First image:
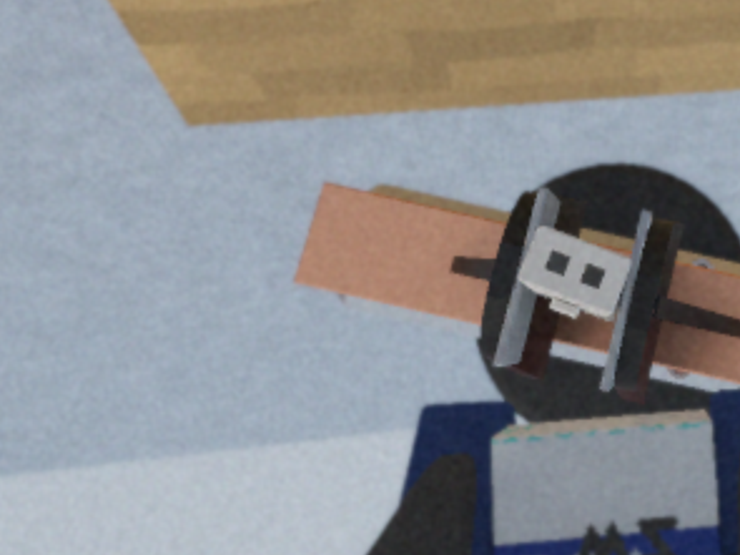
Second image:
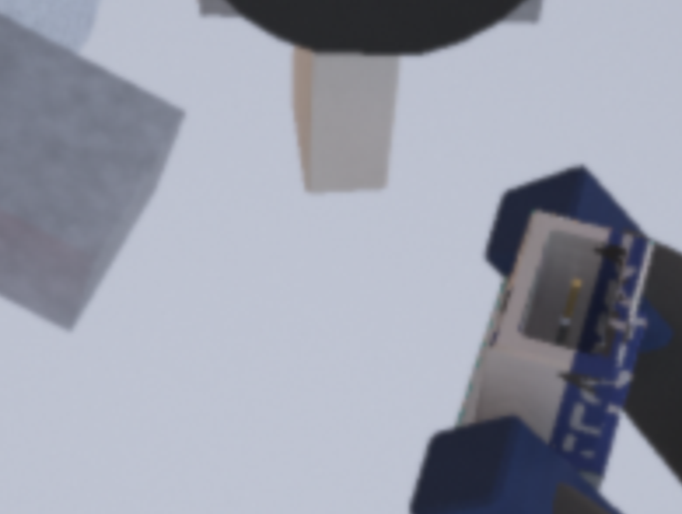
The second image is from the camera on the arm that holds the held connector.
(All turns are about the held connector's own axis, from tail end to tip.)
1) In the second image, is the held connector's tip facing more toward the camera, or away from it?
Away

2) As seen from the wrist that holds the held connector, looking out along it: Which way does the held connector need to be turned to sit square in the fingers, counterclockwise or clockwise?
Clockwise

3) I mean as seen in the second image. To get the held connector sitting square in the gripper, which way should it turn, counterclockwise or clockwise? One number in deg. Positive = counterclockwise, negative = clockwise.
-7

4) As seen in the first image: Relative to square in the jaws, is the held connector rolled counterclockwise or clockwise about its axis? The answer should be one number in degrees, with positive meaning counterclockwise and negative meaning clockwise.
-7
